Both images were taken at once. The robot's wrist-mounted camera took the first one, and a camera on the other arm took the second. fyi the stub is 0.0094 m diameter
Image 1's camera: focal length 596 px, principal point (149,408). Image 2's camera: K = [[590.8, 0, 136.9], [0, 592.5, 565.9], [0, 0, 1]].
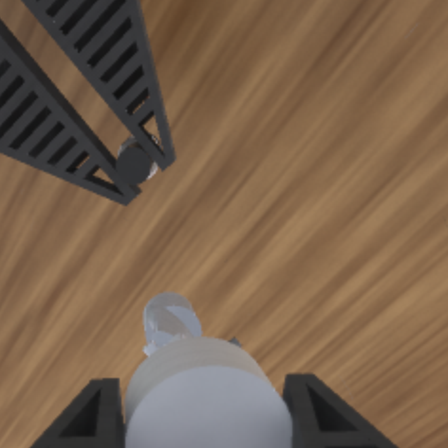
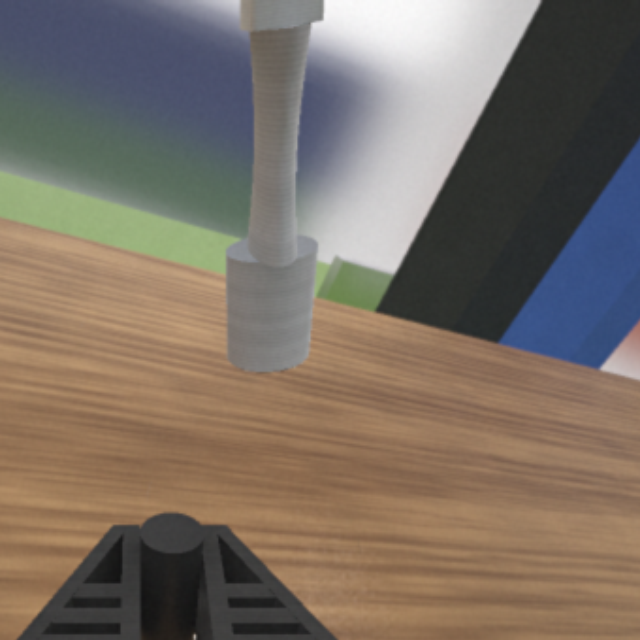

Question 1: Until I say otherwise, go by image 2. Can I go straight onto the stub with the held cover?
Not yet. Swing the held cover's back end 6 degrees right, pivoting on its leading end. Move the held cover 11.8 mm left and 37.1 mm towards the camera. Then slide it straight on.
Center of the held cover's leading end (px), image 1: (168,317)
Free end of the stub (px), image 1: (133,166)
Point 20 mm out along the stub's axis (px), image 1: (128,174)
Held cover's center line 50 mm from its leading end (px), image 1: (187,376)
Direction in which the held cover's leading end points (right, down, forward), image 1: [-0.05, -0.38, 0.92]
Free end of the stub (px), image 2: (172,532)
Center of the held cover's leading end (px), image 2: (267,355)
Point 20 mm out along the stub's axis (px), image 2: (178,405)
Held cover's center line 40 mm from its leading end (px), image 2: (278,55)
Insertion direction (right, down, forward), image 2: [0.00, 0.73, 0.68]
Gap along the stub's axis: 11.5 mm
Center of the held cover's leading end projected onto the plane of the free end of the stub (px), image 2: (258,414)
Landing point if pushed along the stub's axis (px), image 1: (168,304)

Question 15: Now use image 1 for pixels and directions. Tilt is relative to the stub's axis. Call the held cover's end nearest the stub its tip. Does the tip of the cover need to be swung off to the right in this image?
Yes.

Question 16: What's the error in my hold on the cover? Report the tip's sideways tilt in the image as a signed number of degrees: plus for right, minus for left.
-5°
